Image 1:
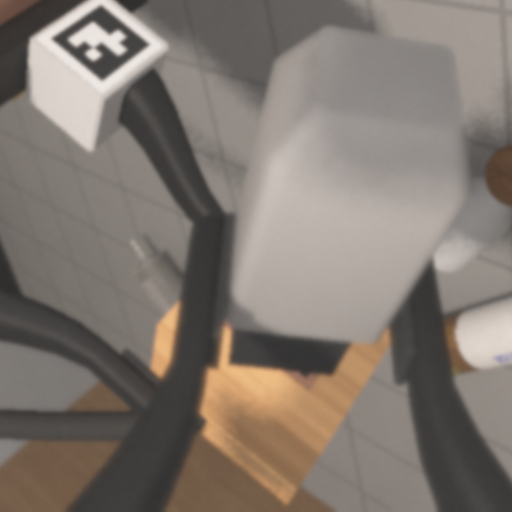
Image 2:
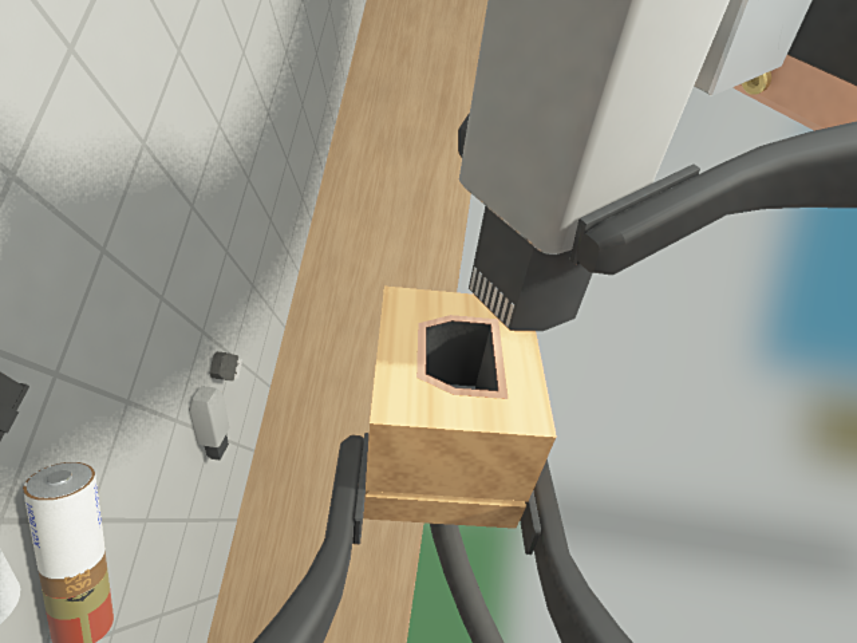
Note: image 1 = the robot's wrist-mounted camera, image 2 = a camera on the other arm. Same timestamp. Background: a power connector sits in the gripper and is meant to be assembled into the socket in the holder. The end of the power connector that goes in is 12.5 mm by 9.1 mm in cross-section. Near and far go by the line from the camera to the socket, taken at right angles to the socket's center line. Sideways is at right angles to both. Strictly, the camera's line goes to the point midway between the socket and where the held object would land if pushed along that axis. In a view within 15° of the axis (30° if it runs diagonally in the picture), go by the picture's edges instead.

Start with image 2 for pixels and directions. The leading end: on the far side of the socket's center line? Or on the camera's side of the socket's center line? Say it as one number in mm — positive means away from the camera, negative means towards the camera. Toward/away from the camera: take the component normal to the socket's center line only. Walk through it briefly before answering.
Image 2: leading end at (515, 300), socket at (460, 352)
Image 1: leading end at (282, 334), socket at (286, 321)
Let g be the gap along the axis, d the offset away from image 2's camera, and s the offset to the right in image 2
s ≈ 5.4 mm
In image 2 it looks 8.1 mm out along the axis: 0.71 g + 0.7 d - 0.03 s = 8.1
In image 1 it looks 0.1 mm across the axis (right is positive): 0.89 d - 0.46 s = 0.1
Solving: g = 8.8 mm, d = 2.9 mm
Answer: 2.9

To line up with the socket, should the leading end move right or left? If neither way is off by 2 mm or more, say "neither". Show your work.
Leading end at (515, 300), socket at (460, 352)
Gap along the axis ≈ 8.7 mm
Pushed straight in, it lands at (502, 348)
Its miss has a component of 39.7 px right
Scale that way ≈ 7.31 px/mm
Offset = 39.7 / 7.31 = 5.4 mm
Answer: left

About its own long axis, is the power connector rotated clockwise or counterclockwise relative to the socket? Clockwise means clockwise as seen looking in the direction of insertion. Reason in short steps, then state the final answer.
Across its leading end, its midline runs from (487, 273) to (547, 331)
Matched to the socket, that would run from (511, 271) to (521, 334)
So it's rolled about 33° counterclockwise
Answer: counterclockwise

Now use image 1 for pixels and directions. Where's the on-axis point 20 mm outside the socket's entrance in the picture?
(317, 246)

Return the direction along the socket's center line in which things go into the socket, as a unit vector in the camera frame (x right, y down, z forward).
[-0.20, 0.67, 0.71]

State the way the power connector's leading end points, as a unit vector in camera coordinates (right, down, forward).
[-0.20, 0.67, 0.71]

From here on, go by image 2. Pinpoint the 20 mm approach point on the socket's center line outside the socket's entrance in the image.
(487, 228)

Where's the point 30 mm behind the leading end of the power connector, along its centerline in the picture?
(585, 54)

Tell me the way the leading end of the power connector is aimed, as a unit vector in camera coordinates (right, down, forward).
[-0.11, 0.74, 0.67]

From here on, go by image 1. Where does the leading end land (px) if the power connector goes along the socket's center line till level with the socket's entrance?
(270, 362)
